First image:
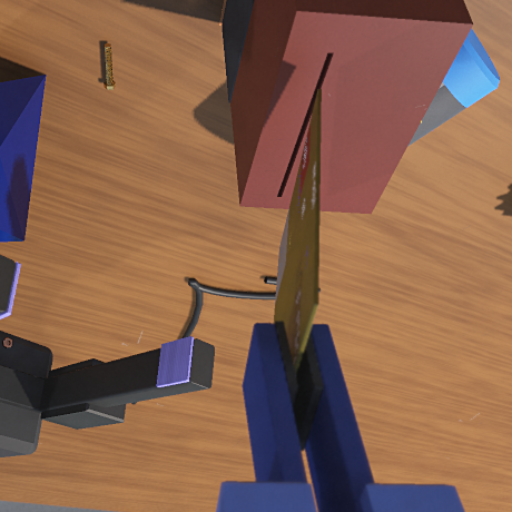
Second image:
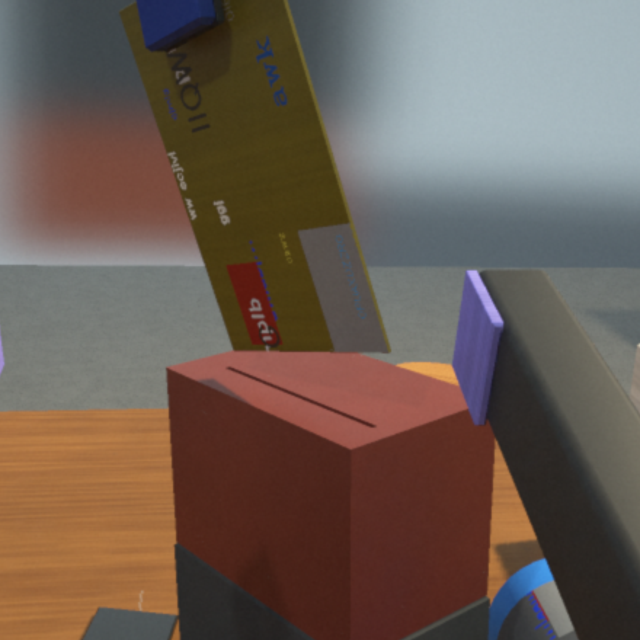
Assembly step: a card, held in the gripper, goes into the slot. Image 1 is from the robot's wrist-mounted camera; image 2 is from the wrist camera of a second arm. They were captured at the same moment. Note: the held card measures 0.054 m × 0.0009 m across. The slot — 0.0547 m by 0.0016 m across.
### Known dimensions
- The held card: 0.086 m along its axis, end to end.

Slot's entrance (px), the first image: [302, 133]
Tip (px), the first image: [298, 175]
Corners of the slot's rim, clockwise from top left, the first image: [326, 55], [332, 55], [282, 195], [277, 195]
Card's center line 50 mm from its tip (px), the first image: [292, 286]
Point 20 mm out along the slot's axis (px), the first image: [310, 182]
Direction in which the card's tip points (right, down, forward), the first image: [0.19, -0.70, 0.68]
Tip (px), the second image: [304, 351]
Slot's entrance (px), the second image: [294, 394]
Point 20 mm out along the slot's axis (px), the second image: [292, 313]
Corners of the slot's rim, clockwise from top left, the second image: [226, 368], [231, 367], [375, 425], [369, 427]
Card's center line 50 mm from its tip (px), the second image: [237, 140]
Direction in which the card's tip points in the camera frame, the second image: [0.32, 0.92, 0.23]
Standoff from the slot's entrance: 12 mm
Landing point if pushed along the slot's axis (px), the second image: [305, 401]
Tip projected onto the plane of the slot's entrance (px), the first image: [293, 146]
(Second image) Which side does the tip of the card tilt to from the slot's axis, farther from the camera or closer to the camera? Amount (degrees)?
Closer, 2°
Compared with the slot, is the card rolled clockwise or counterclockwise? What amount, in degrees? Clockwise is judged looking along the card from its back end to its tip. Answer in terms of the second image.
Counterclockwise, 3°
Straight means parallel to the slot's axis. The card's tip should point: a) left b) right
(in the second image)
a
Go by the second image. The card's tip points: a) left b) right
b
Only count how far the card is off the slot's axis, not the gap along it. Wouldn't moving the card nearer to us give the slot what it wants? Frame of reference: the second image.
No
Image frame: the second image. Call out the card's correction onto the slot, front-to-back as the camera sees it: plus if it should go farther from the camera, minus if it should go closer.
+5 mm
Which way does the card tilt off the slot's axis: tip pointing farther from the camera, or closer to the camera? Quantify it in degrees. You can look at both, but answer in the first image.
Farther, 15°
